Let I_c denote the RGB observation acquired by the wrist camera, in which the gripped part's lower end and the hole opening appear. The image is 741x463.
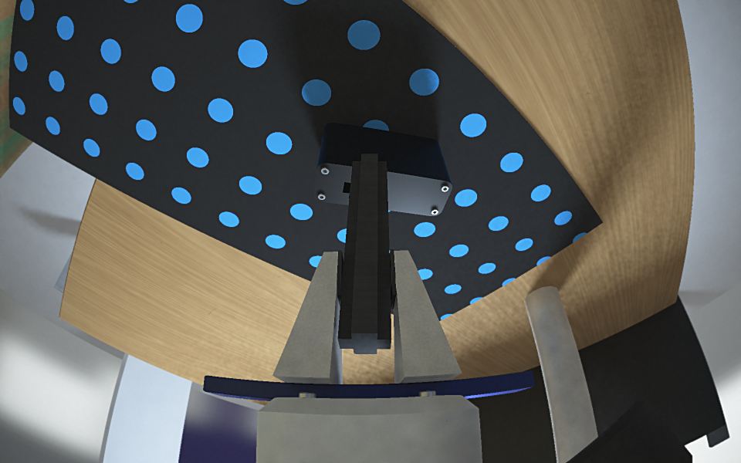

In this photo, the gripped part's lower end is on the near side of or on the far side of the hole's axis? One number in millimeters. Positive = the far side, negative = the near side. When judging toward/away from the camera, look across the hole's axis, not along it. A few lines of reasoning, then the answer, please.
Leading end at [369, 167], hole at [357, 189]
Gap along the axis ≈ 24.4 mm
Pushed straight in, it lands at [369, 143]
Its miss has a component of 46.0 px to the near side
Scale that way ≈ 1.29 px/mm
Offset = 46.0 / 1.29 = 35.7 mm
Answer: -35.7
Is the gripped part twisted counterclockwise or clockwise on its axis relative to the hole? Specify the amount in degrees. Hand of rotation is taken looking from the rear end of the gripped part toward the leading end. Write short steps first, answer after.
Across its leading end, its midline runs from [353, 167] to [386, 167]
Matched to the hole, that would run from [353, 165] to [386, 170]
So it's rolled about 12° counterclockwise
Answer: Counterclockwise, 12°
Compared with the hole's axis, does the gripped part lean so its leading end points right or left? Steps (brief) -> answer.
Leading end at [369, 167]
50 mm back along its center line: [367, 237]
If it were straight, that would be at [371, 237]
The difference has a component of 3.6 px left
At about 2.35 px/mm, that's 3.6 / 2.35 = 1.5 mm
Its rear end leans asin(1.5 / 50) = 2° that way, so its leading end points right
Answer: Right
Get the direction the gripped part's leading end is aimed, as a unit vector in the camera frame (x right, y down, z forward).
[0.02, -0.73, 0.68]
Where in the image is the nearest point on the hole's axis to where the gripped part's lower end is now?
[356, 215]
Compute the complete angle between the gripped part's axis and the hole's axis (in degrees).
2°
